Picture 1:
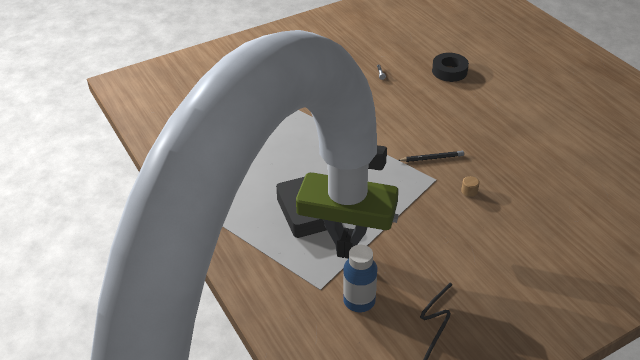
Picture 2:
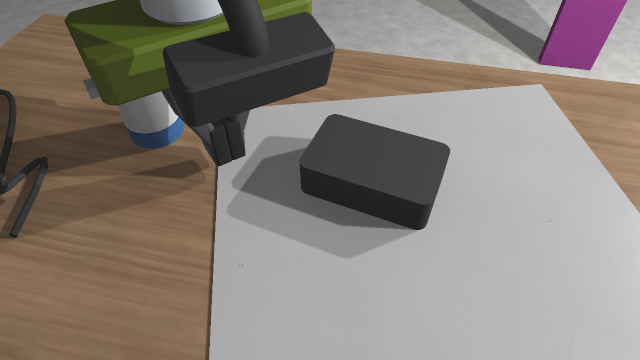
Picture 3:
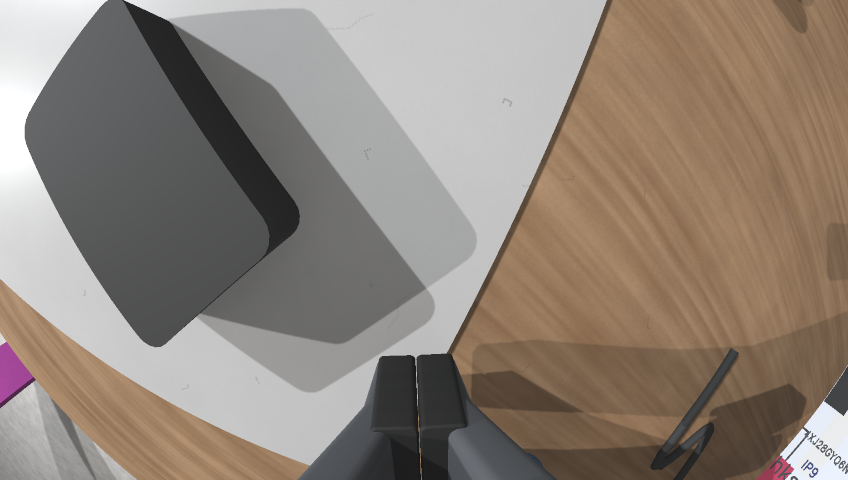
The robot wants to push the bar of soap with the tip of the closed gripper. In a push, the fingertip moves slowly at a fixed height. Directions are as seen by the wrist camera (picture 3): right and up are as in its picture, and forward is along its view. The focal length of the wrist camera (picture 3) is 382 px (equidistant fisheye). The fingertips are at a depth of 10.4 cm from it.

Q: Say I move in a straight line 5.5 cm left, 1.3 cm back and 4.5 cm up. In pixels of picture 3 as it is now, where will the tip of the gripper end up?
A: (208, 233)

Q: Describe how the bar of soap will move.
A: It slides along with almost no turn.
